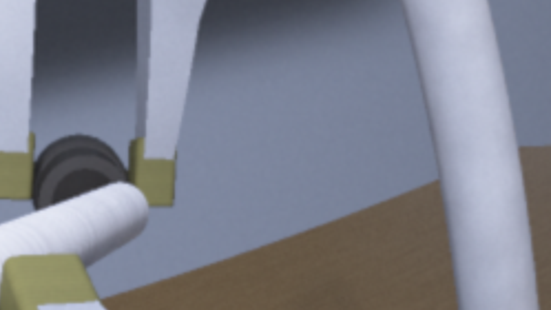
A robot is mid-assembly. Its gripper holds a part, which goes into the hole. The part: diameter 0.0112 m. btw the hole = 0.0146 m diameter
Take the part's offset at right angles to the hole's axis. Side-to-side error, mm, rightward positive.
4.5 mm
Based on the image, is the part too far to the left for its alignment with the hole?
No
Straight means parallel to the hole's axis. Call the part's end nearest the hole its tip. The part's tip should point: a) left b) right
a
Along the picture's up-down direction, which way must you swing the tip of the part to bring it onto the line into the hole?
Upward
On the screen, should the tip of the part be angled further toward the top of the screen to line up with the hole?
Yes
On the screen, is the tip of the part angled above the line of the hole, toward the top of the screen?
No
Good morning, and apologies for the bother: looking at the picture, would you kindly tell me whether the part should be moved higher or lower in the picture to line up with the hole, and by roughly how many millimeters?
Lower, by 3.8 mm
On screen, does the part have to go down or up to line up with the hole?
Down
